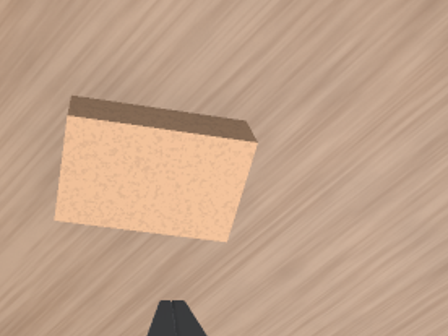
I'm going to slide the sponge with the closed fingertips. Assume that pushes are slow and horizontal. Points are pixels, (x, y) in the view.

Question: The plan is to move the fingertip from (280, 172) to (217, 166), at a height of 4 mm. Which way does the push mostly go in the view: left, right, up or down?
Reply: left

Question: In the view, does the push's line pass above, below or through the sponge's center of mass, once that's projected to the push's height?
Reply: Through it

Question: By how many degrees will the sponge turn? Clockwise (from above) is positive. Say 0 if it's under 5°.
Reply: 0
